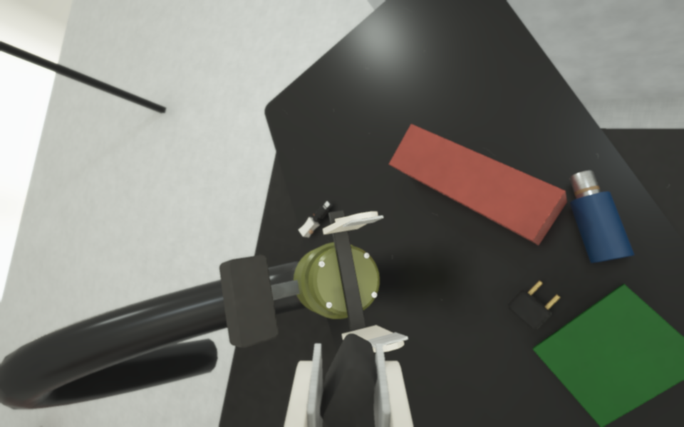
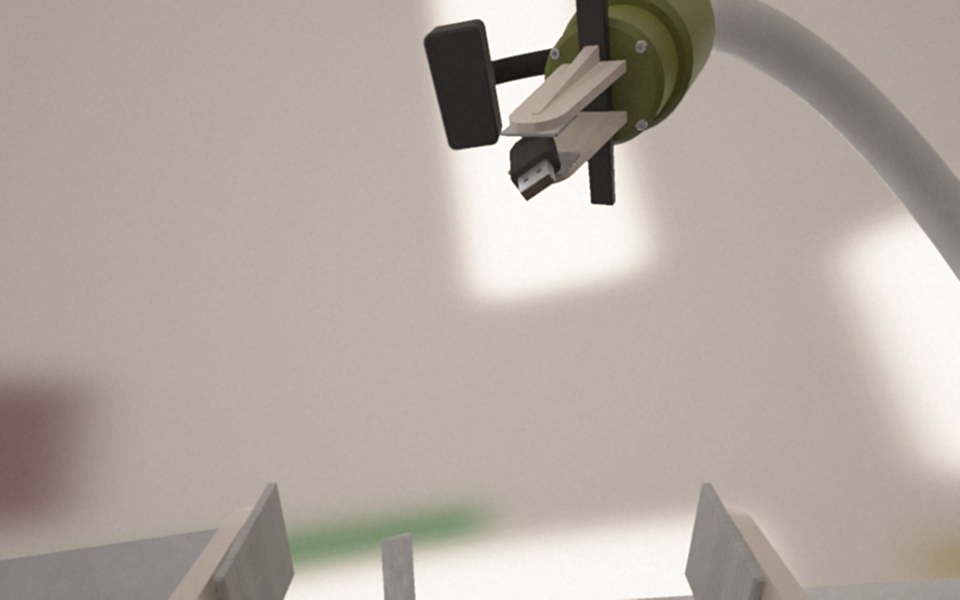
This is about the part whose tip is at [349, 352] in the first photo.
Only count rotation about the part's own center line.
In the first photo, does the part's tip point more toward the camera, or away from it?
Away

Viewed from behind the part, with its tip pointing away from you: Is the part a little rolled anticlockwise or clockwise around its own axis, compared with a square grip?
Clockwise

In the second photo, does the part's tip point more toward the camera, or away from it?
Toward
